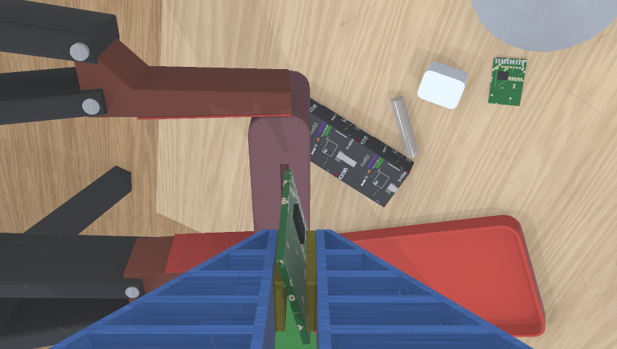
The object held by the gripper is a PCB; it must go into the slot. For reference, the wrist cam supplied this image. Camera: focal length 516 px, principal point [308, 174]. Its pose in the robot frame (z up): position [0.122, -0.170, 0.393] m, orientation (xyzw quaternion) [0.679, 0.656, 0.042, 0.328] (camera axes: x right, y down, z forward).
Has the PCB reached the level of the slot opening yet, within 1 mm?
no
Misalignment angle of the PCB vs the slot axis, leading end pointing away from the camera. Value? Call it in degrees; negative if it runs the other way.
1
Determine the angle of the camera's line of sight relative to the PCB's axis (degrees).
32
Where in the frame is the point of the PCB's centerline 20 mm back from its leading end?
[296, 254]
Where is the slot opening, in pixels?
[285, 197]
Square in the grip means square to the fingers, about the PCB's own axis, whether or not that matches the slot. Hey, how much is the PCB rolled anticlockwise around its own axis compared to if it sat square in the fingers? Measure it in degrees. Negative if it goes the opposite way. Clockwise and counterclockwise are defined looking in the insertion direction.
13
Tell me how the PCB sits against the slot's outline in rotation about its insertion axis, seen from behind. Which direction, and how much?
Counterclockwise, 13 degrees
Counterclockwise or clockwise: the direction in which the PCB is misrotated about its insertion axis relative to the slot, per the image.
counterclockwise
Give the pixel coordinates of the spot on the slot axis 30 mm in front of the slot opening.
[281, 257]
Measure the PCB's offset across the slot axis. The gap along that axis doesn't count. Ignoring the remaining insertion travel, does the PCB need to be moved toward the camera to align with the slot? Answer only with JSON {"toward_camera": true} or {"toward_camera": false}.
{"toward_camera": false}
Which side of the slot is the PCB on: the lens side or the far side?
the lens side
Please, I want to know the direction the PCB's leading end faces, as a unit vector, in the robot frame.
[0.01, -0.37, -0.93]
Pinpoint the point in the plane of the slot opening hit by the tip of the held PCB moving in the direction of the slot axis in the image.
[299, 160]
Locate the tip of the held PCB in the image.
[298, 206]
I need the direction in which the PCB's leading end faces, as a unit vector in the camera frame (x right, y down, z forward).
[0.01, -0.48, 0.88]
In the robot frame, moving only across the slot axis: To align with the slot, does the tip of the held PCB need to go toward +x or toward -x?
+x
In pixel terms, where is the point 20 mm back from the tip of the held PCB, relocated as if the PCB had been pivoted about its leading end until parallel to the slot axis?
[297, 255]
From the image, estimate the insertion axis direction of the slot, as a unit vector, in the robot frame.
[0.00, -0.38, -0.93]
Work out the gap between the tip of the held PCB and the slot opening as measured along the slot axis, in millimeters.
26
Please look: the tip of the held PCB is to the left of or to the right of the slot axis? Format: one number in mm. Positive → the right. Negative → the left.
4
